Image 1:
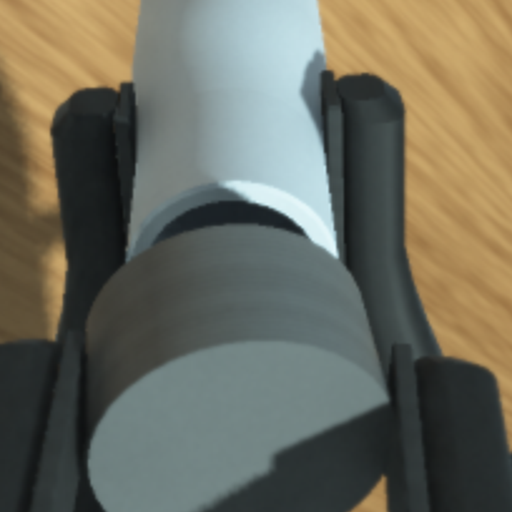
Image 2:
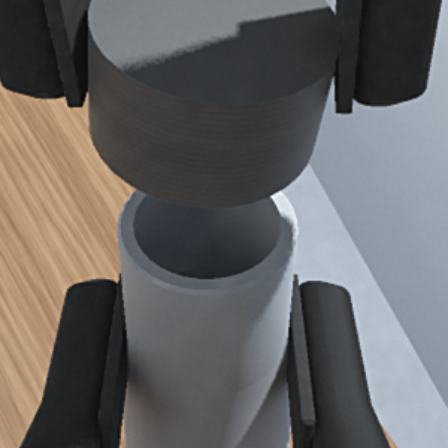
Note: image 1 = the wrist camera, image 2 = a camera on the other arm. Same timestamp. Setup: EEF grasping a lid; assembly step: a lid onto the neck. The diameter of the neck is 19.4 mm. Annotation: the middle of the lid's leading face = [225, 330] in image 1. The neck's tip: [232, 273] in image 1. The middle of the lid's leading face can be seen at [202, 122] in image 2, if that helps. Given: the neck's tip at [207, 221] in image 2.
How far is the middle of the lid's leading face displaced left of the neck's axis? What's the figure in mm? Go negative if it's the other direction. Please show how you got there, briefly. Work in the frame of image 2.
Leading end at [202, 122], neck at [207, 221]
Gap along the axis ≈ 11.3 mm
Pushed straight on, it lands at [203, 203]
Its miss has a component of 4.1 px left
Scale that way ≈ 9.21 px/mm
Offset = 4.1 / 9.21 = 0.4 mm
Final answer: 0.4
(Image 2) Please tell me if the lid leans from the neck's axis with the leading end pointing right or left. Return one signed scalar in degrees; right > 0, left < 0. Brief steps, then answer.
Leading end at [202, 122]
10 mm back along its center line: [213, 45]
If it were straight, that would be at [202, 39]
The difference has a component of 10.5 px right
At about 10.71 px/mm, that's 10.5 / 10.71 = 1.0 mm
Its back end leans asin(1.0 / 10) = 6° that way, so its leading end points left
Final answer: -6
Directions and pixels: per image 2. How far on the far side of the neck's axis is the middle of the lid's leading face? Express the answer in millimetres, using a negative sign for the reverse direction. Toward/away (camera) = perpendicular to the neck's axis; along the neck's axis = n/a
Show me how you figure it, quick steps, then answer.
Image 2: leading end at [202, 122], neck at [207, 221]
Image 1: leading end at [225, 330], neck at [232, 273]
Let g be the gap along the axis, d the offset away from image 2's camera, and s the offset to the right in image 2
s ≈ -0.4 mm
In image 2 it looks 9.8 mm out along the axis: 0.7 g + 0.71 d = 9.8
In image 1 it looks 4.7 mm out along the axis: 0.6 g - 0.8 d - 0.05 s = 4.7
Solving: g = 11.3 mm, d = 2.6 mm
Final answer: 2.6
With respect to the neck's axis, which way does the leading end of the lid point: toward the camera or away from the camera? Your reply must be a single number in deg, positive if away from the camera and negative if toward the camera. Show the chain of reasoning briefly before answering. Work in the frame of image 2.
If it were straight, the lid would be seen about 52° from end-on
It's seen about 47° from end-on
Its back end leans 52 - 47 = 5° toward the camera, so its leading end points away from the camera
Final answer: 5
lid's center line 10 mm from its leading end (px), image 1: [240, 423]
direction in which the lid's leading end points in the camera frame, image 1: [-0.15, -0.55, 0.82]
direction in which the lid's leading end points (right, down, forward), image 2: [-0.11, 0.75, 0.65]
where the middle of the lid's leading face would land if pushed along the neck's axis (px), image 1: [225, 249]
